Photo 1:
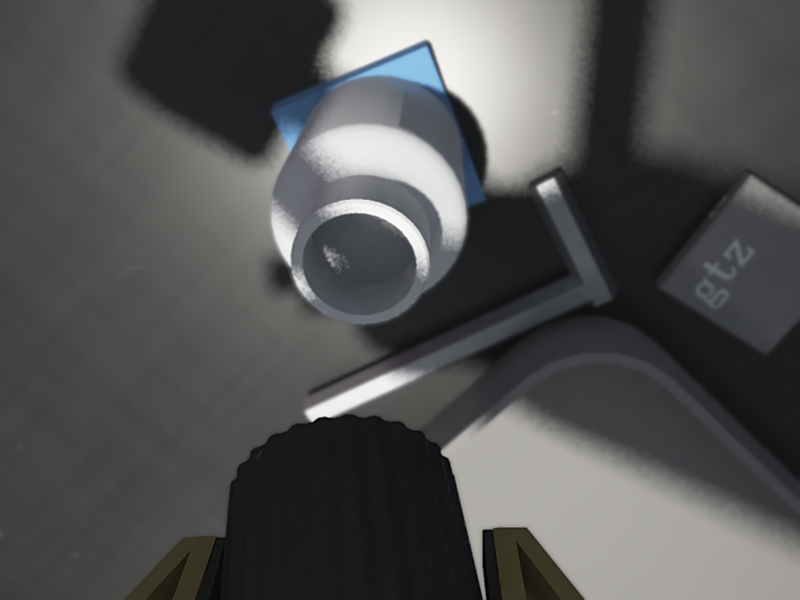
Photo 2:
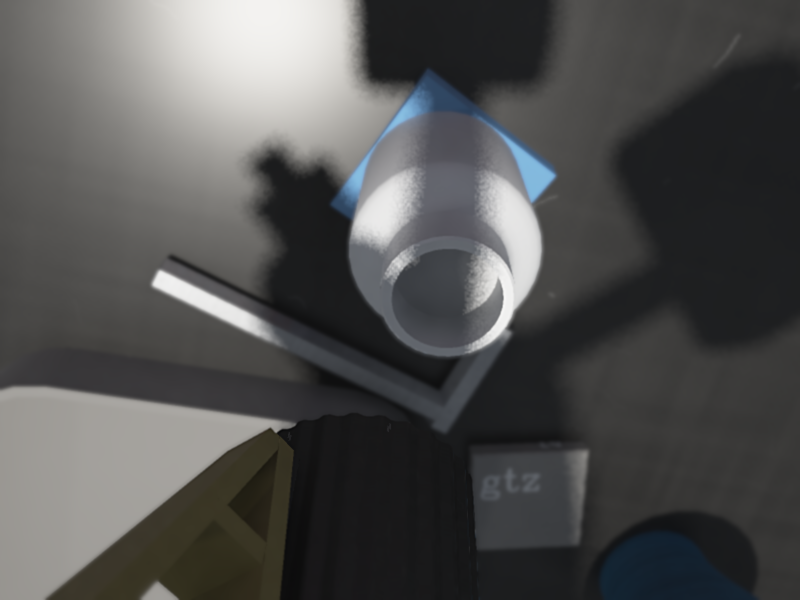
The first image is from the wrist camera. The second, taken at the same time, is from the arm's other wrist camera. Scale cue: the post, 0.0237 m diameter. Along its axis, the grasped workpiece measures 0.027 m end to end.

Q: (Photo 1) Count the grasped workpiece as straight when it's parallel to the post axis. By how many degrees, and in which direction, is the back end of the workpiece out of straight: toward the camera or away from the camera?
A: 4°, away from the camera

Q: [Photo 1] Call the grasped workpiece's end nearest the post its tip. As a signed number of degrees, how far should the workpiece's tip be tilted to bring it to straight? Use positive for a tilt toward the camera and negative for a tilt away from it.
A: -4°

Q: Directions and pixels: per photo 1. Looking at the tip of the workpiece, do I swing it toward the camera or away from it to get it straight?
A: Away

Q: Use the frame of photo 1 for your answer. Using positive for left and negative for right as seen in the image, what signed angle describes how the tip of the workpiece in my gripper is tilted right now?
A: 10°

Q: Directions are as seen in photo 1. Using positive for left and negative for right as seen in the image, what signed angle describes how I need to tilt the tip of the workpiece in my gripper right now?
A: -10°

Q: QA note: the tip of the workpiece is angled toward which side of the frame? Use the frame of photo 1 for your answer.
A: Left

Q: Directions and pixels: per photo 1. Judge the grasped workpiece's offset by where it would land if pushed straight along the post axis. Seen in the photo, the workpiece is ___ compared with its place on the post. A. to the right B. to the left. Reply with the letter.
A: A

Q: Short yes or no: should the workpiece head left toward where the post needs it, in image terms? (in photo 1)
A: Yes

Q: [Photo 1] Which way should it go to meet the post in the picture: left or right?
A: Left

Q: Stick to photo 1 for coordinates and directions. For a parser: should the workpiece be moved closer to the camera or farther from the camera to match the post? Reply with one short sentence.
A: It should be moved closer to the camera.

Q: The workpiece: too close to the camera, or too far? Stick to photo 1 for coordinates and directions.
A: Too far

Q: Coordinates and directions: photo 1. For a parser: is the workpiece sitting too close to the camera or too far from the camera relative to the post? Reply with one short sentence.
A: It is too far from the camera.
